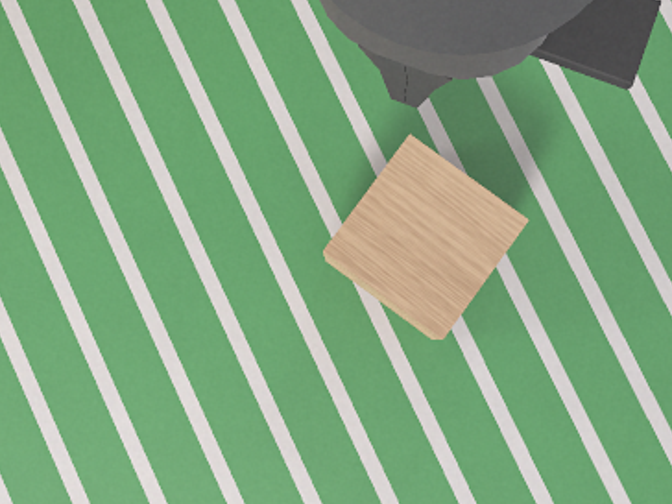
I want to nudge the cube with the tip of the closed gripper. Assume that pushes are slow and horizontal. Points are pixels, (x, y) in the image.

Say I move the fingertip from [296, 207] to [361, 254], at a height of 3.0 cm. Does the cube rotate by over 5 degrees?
Yes
